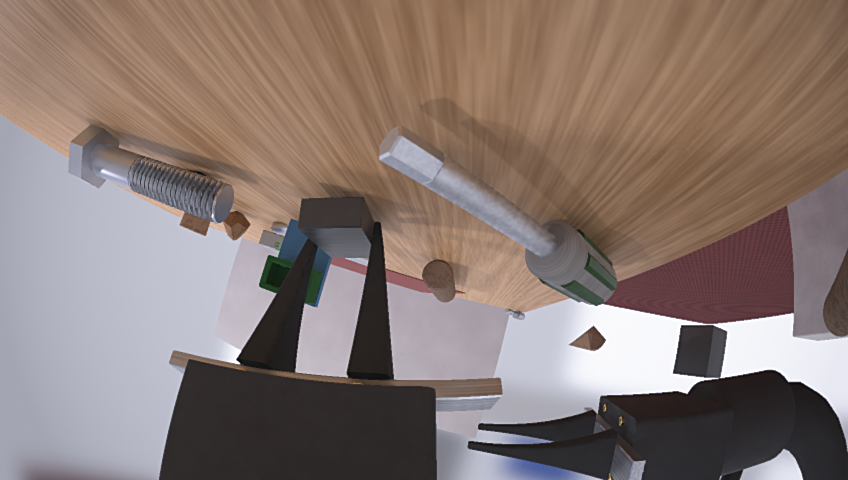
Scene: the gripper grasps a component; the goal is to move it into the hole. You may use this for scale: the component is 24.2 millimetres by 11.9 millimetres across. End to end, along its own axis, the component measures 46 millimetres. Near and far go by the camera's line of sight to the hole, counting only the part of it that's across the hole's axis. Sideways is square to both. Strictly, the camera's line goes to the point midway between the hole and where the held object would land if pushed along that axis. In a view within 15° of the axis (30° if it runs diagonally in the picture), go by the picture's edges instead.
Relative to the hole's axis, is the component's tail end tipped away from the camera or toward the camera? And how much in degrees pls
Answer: Away, 2.6°
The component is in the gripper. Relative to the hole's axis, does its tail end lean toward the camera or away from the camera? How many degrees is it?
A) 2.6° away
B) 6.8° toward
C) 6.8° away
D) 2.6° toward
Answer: A
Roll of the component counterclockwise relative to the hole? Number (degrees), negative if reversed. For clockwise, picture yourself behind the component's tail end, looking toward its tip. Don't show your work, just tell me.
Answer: 14.8
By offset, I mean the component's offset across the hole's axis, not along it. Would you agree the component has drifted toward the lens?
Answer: Yes
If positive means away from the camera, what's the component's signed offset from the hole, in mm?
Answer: -35.0 mm
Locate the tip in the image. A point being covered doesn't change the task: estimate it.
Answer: (355,246)
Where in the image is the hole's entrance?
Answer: (285,278)
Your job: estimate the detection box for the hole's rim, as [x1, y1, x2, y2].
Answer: [264, 261, 308, 295]
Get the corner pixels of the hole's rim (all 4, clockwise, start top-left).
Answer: (271,261), (308,273), (301,295), (264,282)
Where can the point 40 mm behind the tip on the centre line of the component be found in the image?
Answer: (334,218)
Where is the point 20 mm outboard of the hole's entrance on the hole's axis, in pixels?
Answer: (271,273)
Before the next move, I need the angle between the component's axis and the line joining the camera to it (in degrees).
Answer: 19.7°
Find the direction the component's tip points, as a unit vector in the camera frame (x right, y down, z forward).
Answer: [0.00, 0.29, 0.96]
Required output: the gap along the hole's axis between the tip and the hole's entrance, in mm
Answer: 22.1 mm
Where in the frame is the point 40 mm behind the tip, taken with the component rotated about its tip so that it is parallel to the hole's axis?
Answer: (336,223)
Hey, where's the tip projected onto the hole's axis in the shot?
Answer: (269,273)
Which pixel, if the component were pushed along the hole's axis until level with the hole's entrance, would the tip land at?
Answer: (363,254)
